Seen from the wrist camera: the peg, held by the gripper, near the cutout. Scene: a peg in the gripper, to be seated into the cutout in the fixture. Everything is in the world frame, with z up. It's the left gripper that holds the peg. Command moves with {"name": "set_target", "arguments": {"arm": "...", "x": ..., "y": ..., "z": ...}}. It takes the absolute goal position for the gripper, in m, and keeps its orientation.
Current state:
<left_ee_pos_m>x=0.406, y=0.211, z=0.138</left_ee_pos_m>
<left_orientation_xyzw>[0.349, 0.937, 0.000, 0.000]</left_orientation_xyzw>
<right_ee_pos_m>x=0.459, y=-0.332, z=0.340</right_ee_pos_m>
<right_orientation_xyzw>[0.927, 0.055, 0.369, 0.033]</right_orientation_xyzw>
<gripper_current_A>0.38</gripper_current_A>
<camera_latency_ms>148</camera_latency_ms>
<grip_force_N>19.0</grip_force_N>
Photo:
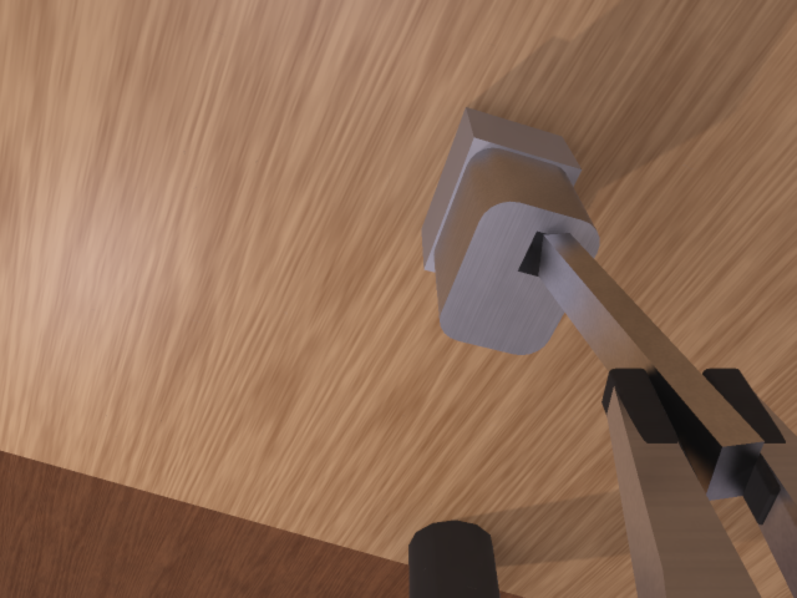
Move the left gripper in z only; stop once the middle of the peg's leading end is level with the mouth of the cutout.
{"name": "set_target", "arguments": {"arm": "left", "x": 0.406, "y": 0.211, "z": 0.137}}
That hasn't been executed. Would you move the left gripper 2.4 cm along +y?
{"name": "set_target", "arguments": {"arm": "left", "x": 0.406, "y": 0.235, "z": 0.138}}
